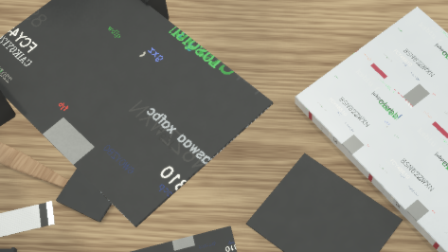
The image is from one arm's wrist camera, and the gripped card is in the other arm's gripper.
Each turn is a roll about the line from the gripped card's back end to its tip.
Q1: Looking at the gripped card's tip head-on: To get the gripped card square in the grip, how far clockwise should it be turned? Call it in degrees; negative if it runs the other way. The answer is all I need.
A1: 6
